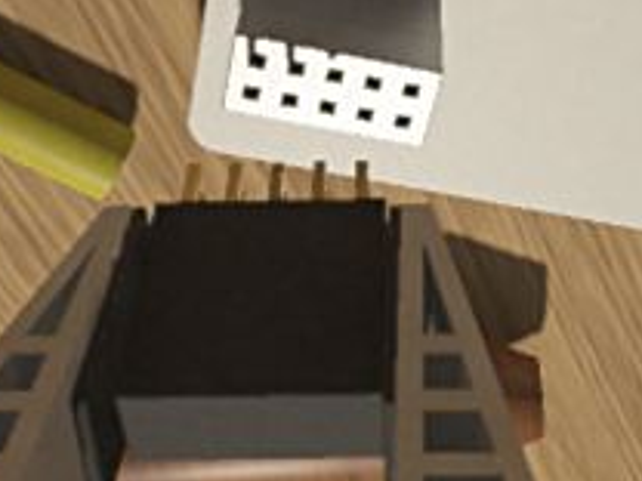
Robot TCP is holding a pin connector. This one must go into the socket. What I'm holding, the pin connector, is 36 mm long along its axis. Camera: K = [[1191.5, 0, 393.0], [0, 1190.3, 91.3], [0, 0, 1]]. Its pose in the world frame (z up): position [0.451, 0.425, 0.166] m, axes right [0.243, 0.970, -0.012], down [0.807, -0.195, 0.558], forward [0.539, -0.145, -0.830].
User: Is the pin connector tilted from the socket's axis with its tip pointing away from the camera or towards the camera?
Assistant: towards
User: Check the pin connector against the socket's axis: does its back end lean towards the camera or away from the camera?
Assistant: away
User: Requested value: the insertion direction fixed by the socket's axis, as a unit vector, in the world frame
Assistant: [0.00, 0.00, -1.00]
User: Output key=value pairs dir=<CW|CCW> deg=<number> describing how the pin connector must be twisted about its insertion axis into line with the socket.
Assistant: dir=CW deg=14
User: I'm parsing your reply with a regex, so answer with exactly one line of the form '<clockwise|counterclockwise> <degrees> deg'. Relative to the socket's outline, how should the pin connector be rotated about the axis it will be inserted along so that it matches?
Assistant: clockwise 14 deg
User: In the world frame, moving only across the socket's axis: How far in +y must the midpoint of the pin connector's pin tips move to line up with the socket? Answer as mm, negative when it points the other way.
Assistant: 6.3
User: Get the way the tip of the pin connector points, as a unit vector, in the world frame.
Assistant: [-0.10, 0.01, -0.99]
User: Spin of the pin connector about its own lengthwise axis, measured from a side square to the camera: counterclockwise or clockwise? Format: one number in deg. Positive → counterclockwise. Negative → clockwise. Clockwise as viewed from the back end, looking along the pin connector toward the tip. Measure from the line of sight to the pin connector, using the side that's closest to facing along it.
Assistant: 9
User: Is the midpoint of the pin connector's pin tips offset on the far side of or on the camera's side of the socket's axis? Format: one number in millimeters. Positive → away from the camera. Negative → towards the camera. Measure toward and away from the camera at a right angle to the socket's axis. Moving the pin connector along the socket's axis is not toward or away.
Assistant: 4.4
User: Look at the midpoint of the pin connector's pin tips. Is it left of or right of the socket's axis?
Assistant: left
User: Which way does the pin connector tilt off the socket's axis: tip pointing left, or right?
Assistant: left
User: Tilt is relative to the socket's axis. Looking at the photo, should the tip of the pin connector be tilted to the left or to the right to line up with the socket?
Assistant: To the right.
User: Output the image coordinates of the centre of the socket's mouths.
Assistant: (331,92)
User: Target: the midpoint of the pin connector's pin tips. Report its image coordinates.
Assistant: (280,181)
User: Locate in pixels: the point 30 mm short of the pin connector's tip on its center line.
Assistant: (259,383)
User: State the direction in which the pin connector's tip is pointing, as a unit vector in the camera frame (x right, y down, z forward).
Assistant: [0.00, -0.64, 0.77]
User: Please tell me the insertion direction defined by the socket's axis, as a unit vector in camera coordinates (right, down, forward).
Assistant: [0.01, -0.56, 0.83]
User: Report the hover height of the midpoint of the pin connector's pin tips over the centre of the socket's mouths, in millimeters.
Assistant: 14.3 mm
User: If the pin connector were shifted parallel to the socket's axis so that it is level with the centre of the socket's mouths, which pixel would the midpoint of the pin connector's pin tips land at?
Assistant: (290,114)
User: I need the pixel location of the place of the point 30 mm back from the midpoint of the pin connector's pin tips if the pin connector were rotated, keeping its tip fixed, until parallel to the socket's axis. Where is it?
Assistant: (253,364)
